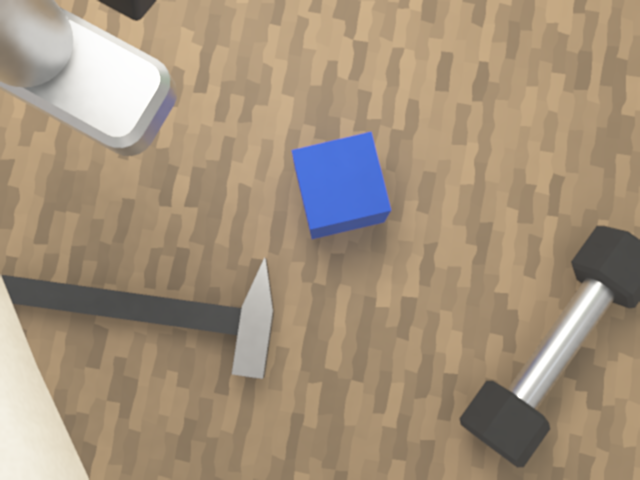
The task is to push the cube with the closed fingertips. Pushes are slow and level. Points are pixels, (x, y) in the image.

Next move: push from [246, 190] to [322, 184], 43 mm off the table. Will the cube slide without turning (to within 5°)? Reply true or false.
true
